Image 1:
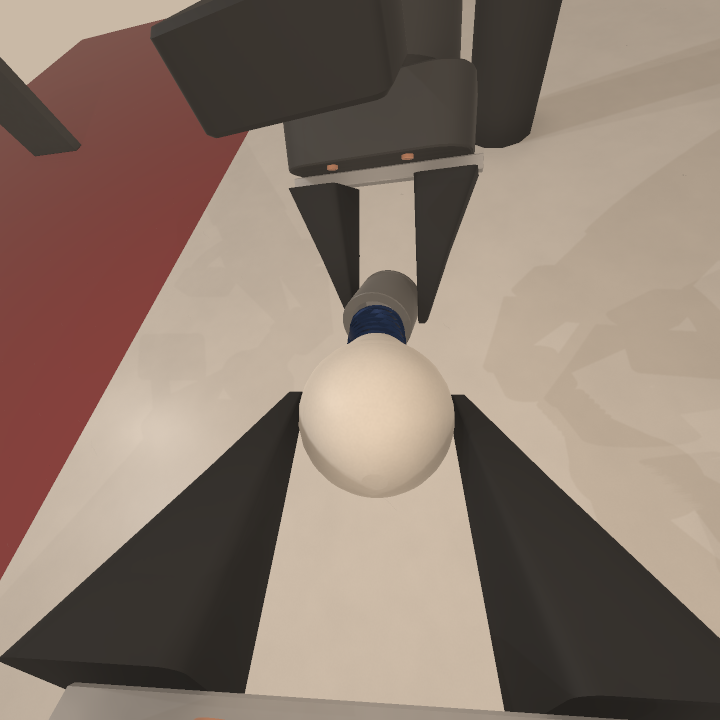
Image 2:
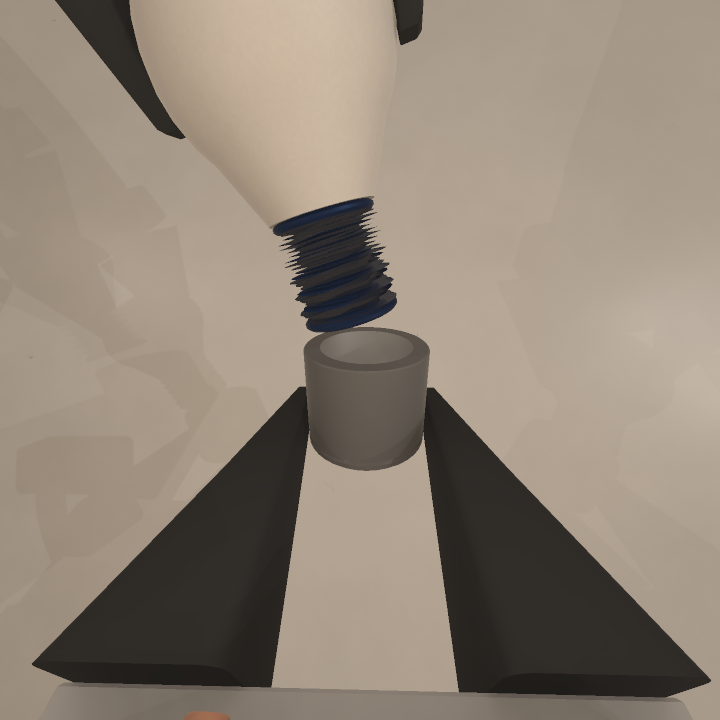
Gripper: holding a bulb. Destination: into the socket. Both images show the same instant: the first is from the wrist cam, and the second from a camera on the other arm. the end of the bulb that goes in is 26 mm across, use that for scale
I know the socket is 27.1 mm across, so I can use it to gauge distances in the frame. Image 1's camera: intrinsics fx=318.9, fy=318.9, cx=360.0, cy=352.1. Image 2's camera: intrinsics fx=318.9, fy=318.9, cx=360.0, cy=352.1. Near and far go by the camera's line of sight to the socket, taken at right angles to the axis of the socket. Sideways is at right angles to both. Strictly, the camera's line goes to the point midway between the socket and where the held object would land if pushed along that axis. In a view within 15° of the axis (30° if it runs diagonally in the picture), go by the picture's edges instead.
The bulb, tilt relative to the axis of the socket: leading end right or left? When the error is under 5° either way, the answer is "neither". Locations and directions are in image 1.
Left

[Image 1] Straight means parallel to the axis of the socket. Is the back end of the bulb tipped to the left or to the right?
right

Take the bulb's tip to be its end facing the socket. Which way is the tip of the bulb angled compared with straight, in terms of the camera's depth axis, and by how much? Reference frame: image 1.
Away from the camera, 7°

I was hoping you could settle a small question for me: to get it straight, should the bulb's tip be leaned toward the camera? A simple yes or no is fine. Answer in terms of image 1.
Yes

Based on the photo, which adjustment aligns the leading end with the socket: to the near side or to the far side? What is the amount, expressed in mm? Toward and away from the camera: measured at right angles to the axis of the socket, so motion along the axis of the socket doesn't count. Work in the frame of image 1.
Far side, 5.9 mm

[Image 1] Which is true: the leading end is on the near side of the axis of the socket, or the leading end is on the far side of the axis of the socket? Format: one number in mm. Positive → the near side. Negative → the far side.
5.9
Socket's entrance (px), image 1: [375, 325]
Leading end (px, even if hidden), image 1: [376, 328]
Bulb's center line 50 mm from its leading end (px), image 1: [375, 401]
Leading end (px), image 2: [352, 315]
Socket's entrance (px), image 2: [366, 345]
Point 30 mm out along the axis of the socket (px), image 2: [367, 235]
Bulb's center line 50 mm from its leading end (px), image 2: [287, 95]
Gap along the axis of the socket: 10.2 mm
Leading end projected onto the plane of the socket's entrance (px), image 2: [352, 350]
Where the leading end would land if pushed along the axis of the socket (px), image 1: [382, 317]
